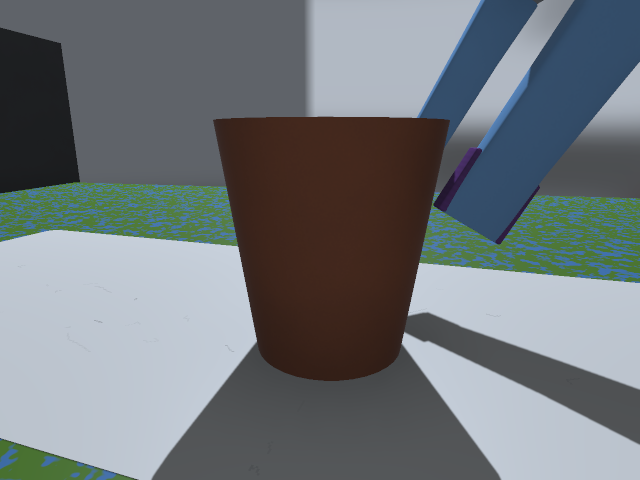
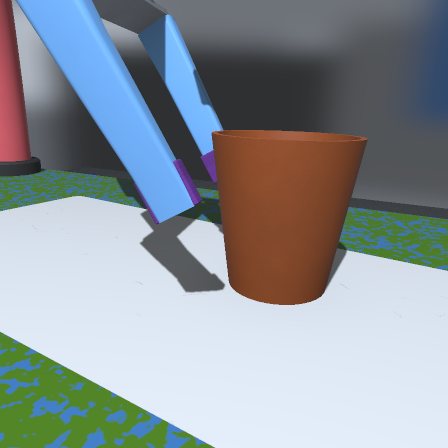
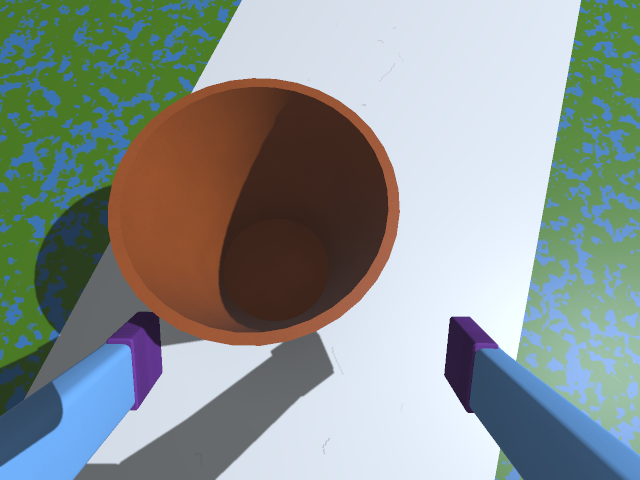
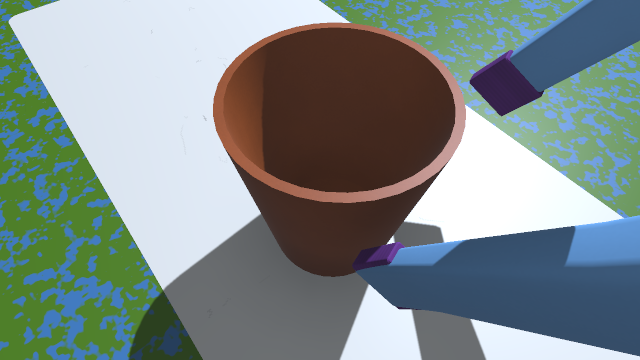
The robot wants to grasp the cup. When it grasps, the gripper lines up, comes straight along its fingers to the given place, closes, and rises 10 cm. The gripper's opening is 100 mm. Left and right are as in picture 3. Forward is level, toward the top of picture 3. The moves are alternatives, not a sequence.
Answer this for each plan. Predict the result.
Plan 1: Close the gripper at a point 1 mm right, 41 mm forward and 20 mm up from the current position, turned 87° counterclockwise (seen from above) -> It's held firmly, and lifts cleanly.
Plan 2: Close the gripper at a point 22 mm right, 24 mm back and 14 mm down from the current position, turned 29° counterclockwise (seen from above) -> The fingers miss it, and close on air.
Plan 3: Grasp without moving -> A finger catches its edge, and pushes it aside.
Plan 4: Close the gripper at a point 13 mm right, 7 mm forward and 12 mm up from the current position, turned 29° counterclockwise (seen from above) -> A finger catches its edge, and pushes it aside.
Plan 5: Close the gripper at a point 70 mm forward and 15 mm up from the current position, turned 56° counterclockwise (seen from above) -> It's held firmly, and lifts cleanly.
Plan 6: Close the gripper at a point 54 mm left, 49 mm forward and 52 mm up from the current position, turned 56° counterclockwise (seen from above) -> The fingers miss it, and close on air.
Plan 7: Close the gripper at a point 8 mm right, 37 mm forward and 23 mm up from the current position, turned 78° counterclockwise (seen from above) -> It's held firmly, and lifts cleanly.
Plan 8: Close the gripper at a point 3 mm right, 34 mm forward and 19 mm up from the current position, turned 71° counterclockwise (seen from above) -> It's held firmly, and lifts cleanly.
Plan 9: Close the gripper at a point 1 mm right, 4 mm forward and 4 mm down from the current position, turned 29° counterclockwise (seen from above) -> It slips out as the fingers close.
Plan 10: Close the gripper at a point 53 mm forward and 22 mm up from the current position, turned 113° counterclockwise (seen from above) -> It's held firmly, and lifts cleanly.
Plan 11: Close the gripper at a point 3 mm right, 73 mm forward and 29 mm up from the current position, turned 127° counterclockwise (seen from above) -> It slips out of the fingers as they lift.
